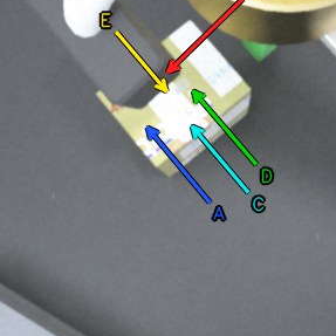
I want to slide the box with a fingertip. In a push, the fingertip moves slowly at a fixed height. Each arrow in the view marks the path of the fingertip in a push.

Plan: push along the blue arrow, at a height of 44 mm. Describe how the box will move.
It slides, and turns clockwise by about 30° (seen from above).
